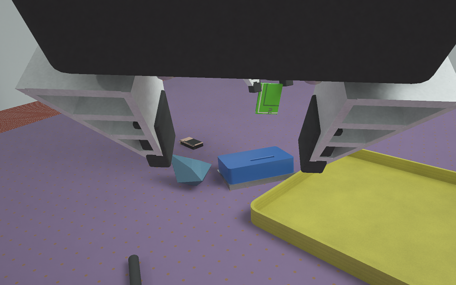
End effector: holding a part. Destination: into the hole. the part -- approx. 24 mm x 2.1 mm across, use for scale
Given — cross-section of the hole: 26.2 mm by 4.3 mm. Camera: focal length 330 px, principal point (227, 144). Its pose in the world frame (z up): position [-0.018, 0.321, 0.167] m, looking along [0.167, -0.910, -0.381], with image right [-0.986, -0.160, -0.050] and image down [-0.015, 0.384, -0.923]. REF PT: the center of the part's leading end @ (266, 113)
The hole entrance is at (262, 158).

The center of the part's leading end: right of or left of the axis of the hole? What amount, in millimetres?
Right, 6 mm
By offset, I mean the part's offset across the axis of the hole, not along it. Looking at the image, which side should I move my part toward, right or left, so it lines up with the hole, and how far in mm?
Left, 6 mm
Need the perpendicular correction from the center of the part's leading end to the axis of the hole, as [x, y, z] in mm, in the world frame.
[5.7, 8.3, 0.5]
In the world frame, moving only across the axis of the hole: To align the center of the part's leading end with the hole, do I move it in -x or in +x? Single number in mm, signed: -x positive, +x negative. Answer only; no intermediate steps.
-6
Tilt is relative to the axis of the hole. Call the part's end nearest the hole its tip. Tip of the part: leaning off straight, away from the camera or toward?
Away
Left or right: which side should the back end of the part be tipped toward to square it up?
Left
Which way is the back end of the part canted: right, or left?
It's canted right.
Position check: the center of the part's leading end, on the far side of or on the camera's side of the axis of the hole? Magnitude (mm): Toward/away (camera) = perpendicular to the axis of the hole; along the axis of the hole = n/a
Unclear from this view: somewhere between 3 mm to the camera's side and 11 mm to the far side. A closer look or another angle would help.
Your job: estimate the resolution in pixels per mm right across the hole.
1.0
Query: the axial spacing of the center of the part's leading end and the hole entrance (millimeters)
46 mm
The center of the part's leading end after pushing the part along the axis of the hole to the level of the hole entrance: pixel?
(268, 155)
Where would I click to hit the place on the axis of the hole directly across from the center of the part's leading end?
(260, 115)
